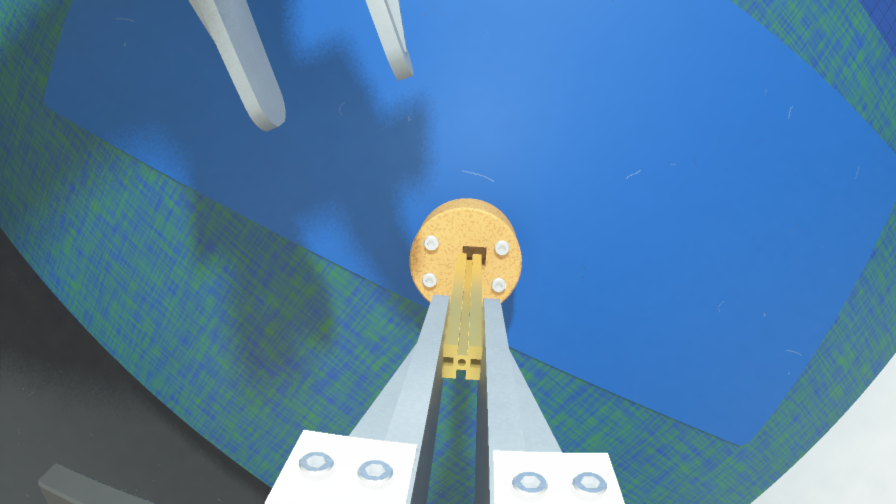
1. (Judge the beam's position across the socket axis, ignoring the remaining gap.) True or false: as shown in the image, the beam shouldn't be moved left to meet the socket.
True

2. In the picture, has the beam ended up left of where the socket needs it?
Yes
